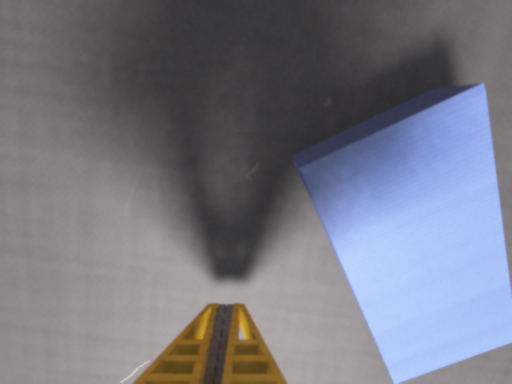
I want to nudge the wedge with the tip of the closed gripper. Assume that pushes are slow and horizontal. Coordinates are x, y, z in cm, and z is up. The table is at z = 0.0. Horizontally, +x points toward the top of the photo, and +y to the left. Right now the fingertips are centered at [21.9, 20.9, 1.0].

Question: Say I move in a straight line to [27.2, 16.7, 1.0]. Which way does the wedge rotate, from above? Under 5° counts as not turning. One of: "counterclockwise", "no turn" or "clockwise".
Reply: clockwise

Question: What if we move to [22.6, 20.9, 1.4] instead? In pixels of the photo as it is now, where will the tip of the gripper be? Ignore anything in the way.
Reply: [224, 297]

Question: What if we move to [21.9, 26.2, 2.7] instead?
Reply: [25, 349]
